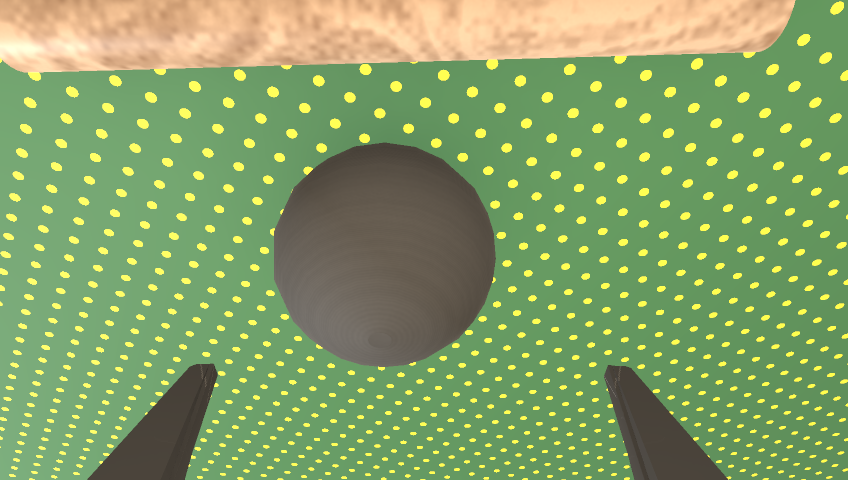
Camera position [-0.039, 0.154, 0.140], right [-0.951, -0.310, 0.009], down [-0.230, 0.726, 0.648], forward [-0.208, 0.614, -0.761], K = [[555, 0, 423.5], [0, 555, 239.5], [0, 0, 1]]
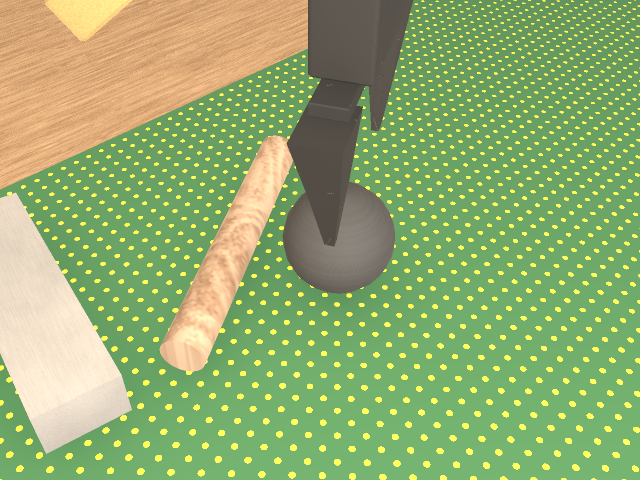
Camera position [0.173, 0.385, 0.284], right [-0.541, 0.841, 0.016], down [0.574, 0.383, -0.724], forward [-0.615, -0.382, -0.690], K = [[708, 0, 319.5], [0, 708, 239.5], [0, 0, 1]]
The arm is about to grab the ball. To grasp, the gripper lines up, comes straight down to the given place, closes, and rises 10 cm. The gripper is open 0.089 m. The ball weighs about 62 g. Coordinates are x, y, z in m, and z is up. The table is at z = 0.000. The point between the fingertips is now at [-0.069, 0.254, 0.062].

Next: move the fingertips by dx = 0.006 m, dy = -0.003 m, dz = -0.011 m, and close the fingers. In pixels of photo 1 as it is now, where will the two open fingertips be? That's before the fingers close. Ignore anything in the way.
[203, 317] and [578, 319]

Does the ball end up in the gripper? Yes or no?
No
